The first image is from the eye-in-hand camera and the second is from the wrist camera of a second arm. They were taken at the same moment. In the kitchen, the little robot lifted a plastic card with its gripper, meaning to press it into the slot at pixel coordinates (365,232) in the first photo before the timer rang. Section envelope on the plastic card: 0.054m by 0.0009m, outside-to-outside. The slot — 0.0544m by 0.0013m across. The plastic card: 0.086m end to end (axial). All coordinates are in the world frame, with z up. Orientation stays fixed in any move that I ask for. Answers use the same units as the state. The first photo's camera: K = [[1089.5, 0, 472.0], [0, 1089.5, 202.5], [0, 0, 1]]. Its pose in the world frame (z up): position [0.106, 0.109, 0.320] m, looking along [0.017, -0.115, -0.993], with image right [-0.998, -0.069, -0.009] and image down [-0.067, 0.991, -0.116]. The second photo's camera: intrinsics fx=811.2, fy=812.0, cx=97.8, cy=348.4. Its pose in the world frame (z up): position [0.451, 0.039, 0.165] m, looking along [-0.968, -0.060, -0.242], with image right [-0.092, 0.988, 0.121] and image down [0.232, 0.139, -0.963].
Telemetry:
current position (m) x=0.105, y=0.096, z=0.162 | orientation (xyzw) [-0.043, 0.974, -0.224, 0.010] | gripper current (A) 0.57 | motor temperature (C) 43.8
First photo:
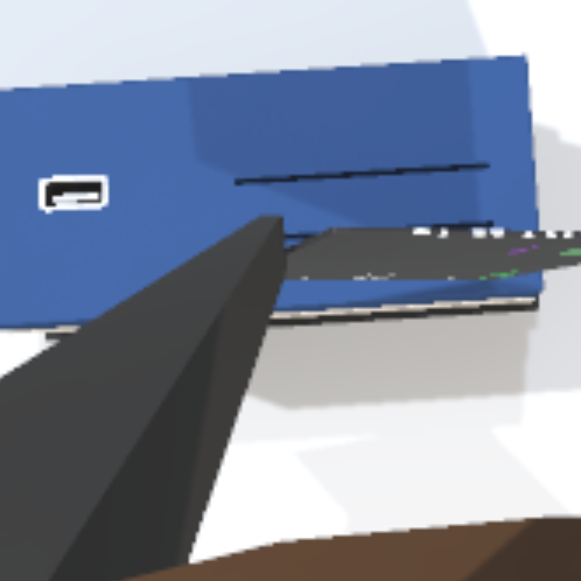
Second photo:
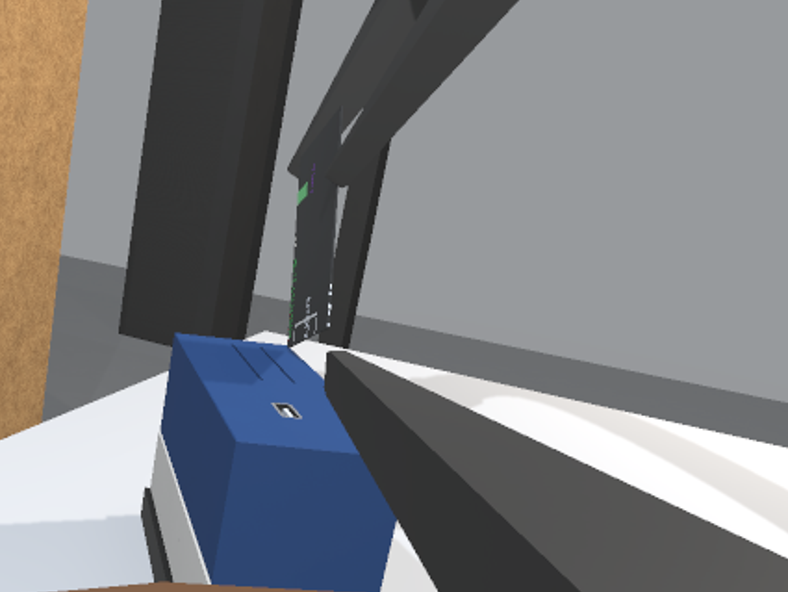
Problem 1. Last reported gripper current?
0.57 A
